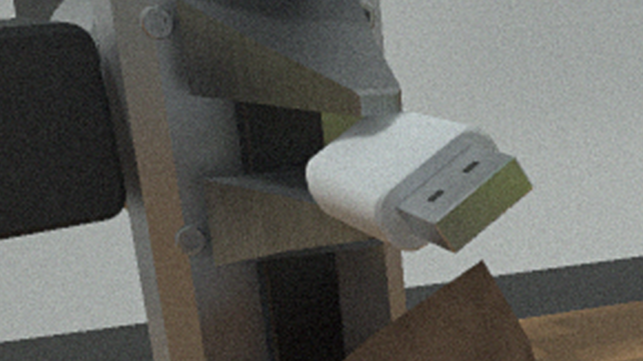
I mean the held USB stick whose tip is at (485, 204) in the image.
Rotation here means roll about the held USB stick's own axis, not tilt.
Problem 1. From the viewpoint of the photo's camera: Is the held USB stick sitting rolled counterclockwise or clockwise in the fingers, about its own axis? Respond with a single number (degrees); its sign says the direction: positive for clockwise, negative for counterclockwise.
-32
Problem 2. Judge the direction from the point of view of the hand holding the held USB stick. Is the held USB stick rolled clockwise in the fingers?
yes
